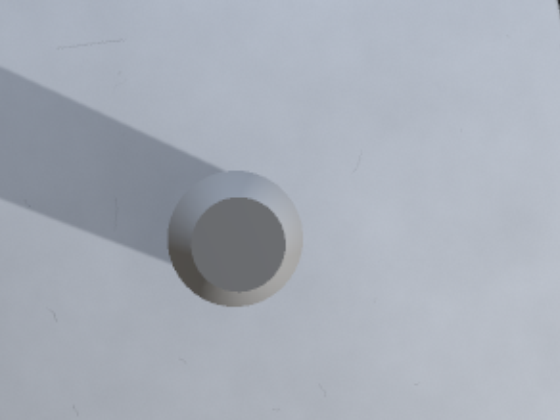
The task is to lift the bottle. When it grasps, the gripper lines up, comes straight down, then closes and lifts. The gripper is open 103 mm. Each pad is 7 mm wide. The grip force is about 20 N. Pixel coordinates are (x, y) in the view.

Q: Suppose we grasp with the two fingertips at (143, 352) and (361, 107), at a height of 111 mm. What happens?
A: It's held firmly, and lifts cleanly.
